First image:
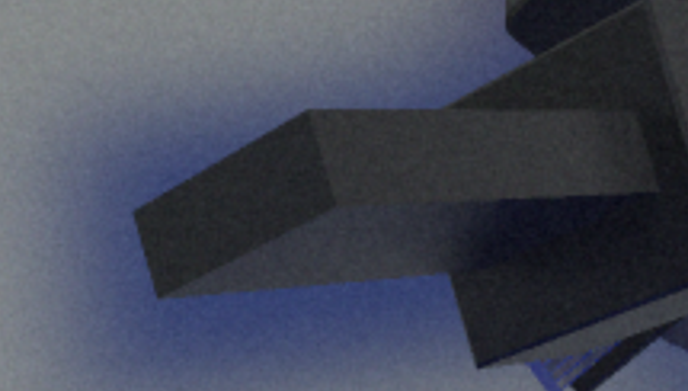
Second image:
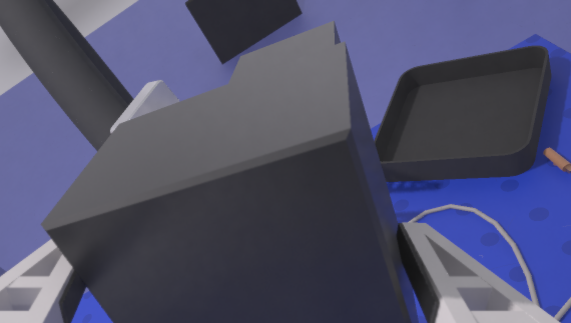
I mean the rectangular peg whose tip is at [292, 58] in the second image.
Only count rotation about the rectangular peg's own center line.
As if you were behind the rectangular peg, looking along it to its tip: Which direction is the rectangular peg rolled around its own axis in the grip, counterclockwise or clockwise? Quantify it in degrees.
Counterclockwise, 22°

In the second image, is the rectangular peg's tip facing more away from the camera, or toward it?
Away

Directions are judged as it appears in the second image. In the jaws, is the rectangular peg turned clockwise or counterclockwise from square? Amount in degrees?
Counterclockwise, 22°

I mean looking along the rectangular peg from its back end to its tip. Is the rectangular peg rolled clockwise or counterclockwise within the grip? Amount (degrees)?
Counterclockwise, 22°

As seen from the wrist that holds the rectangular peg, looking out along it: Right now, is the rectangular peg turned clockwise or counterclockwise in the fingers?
Counterclockwise

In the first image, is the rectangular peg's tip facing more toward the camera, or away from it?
Toward
